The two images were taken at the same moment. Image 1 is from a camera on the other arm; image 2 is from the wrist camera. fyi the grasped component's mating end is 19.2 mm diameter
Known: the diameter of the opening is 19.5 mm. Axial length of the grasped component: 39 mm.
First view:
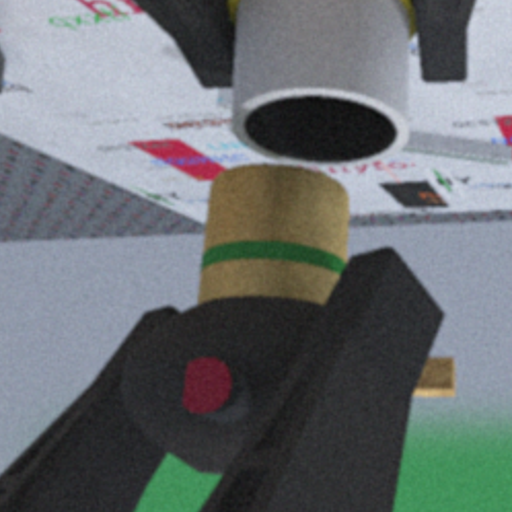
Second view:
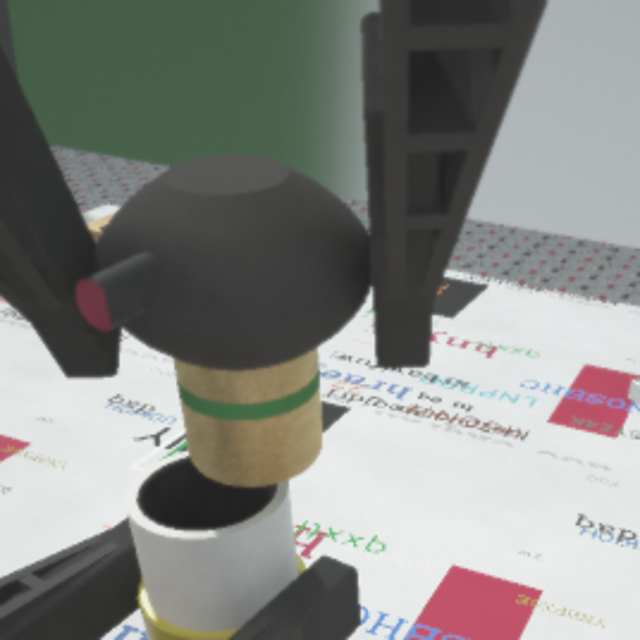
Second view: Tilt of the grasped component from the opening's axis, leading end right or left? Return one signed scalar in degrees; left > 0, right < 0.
1
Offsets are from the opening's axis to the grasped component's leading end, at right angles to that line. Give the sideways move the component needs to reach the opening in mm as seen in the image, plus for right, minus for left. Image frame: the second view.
-7.9 mm
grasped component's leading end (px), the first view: (281, 190)
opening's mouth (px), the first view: (321, 132)
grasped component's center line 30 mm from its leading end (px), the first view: (264, 404)
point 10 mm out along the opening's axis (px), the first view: (319, 200)
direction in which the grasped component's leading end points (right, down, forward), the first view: [0.01, -0.95, 0.31]
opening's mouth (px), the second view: (207, 489)
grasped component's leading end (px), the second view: (256, 450)
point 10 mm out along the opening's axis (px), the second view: (197, 431)
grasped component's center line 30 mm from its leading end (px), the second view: (234, 245)
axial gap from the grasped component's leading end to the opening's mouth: 6.4 mm
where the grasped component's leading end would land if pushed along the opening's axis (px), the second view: (261, 486)
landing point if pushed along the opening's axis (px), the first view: (283, 148)
